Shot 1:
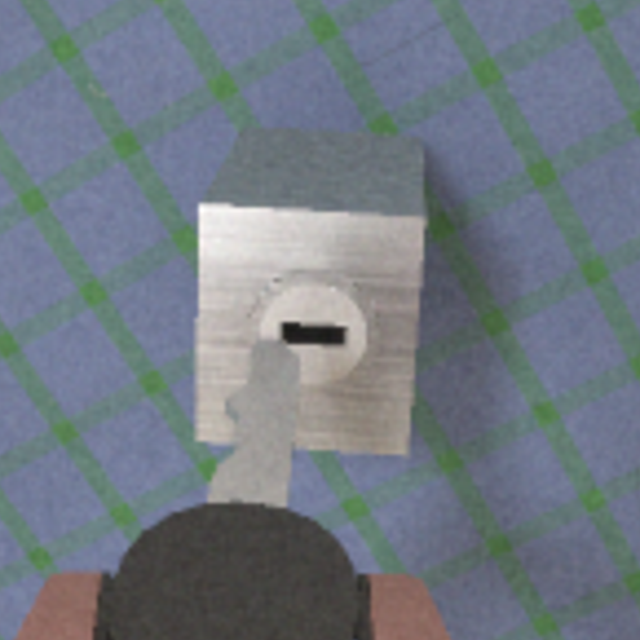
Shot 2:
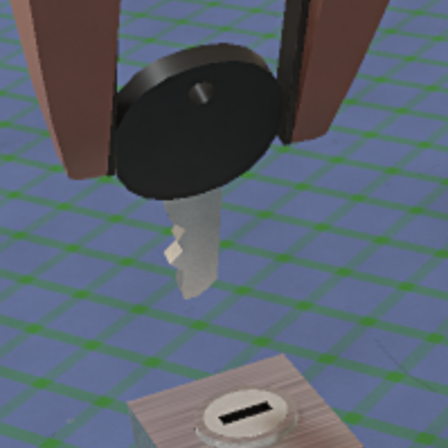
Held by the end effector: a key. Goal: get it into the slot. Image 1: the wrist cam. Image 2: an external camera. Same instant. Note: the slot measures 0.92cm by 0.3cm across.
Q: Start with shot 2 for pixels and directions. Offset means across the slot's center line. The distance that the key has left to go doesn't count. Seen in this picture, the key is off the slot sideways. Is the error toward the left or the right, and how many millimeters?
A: Toward the left, 6.0 mm
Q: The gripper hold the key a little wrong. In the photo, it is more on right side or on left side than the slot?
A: Left side
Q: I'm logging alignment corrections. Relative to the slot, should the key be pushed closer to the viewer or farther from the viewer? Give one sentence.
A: It should be pushed closer to the viewer.
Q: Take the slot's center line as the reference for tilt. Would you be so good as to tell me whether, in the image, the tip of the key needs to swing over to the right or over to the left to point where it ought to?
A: It needs to swing 7° over to the right.
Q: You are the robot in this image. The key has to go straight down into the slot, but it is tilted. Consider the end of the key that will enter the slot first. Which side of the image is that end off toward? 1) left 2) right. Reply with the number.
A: 1
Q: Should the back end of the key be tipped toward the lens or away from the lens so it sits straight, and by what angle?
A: Away from the lens, 25°
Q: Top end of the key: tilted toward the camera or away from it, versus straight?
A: Toward
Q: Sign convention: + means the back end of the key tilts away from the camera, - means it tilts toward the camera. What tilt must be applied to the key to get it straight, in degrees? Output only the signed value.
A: +25
